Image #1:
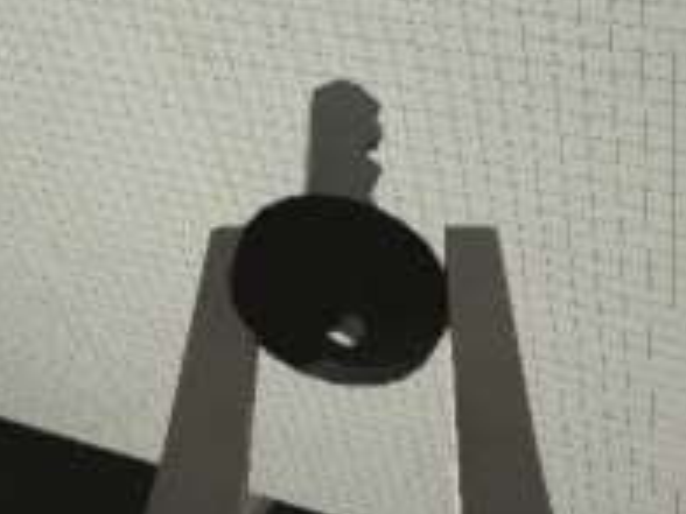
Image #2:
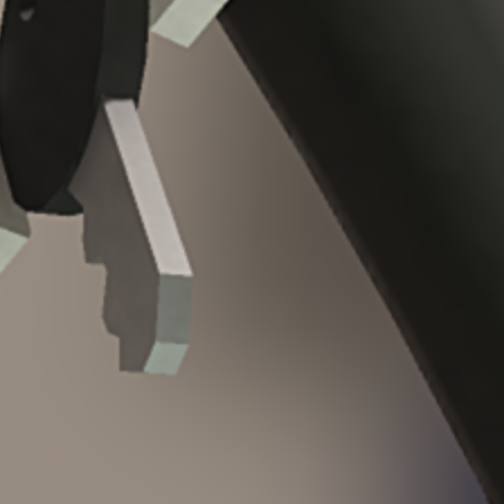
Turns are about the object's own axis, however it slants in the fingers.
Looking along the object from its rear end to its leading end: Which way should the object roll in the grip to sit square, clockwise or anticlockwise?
anticlockwise
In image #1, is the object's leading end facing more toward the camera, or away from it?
away
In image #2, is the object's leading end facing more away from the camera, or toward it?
toward
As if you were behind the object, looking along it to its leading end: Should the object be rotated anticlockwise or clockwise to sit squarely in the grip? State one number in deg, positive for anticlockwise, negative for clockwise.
18
